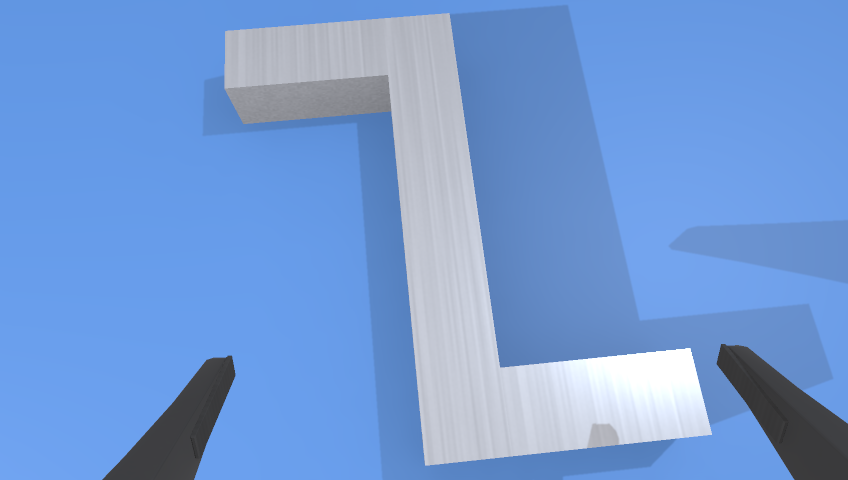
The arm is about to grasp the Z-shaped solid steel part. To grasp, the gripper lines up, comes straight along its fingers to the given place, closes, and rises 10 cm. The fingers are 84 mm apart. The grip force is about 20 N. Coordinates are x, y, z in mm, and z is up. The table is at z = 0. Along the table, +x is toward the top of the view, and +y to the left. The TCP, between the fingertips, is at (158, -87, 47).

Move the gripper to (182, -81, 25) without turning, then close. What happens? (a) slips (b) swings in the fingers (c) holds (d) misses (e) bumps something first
d

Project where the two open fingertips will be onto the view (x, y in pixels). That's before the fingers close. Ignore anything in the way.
(248, 271) and (625, 263)

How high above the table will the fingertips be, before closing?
25 mm

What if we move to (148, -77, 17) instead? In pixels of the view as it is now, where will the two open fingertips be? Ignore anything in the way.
(222, 433) and (612, 423)

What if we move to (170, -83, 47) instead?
(219, 296) and (685, 286)

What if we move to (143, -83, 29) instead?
(234, 455) and (666, 444)

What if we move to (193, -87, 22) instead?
(283, 229) and (642, 221)

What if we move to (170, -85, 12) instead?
(276, 333) and (630, 325)
